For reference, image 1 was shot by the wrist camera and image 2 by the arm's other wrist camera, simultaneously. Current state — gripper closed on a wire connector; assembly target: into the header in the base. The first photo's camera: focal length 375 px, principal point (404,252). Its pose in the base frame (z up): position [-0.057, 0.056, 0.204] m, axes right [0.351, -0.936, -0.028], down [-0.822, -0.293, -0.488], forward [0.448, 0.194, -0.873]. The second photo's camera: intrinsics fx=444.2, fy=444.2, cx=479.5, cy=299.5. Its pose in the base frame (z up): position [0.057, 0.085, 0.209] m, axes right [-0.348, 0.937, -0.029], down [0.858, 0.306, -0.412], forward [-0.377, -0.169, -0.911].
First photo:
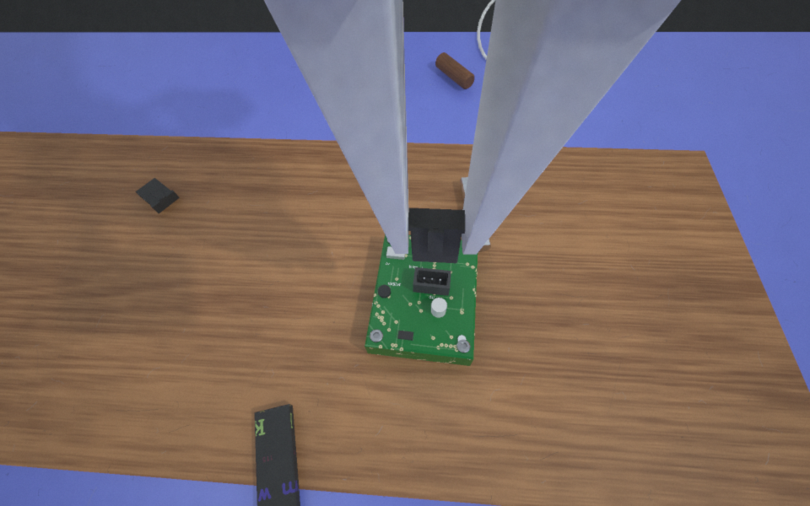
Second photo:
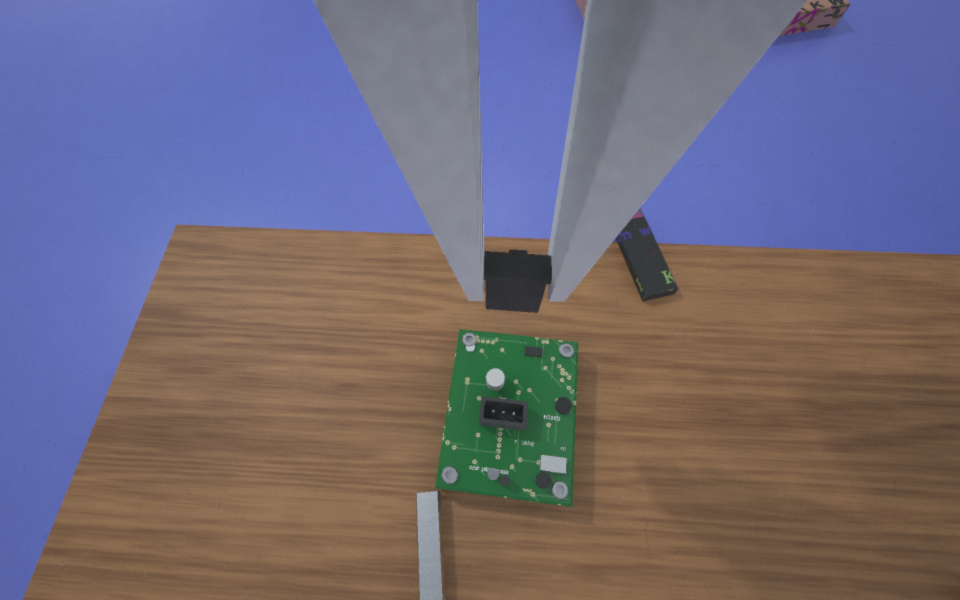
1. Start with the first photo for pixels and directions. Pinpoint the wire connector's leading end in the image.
(435,254)
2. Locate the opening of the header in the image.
(432,277)
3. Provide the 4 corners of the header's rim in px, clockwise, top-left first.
(417,269), (448,273), (447,285), (416,282)
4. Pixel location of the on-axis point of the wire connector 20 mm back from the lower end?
(436,222)
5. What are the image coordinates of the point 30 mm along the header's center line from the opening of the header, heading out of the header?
(434,249)
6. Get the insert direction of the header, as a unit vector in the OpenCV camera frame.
[0.03, 0.49, 0.87]
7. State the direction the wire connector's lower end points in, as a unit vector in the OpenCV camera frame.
[0.05, 0.49, 0.87]
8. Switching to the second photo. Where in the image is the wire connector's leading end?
(512,301)
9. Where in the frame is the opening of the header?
(503,411)
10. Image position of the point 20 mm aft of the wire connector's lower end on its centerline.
(517,269)
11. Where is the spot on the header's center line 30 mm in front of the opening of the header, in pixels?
(505,395)
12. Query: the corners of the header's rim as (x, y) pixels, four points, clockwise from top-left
(484,400), (524,404), (522,423), (482,418)
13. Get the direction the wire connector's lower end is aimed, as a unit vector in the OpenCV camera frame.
[0.01, 0.41, 0.91]
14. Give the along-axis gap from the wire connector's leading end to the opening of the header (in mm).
63 mm
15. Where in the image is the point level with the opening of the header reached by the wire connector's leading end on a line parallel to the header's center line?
(506,361)
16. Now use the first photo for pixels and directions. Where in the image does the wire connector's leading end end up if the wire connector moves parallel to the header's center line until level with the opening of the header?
(429,315)
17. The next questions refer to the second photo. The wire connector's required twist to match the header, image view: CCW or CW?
CW
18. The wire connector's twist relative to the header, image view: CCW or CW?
CCW
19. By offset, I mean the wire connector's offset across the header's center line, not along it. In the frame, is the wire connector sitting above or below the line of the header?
Above
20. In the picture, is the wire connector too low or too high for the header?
It's too high in the picture.
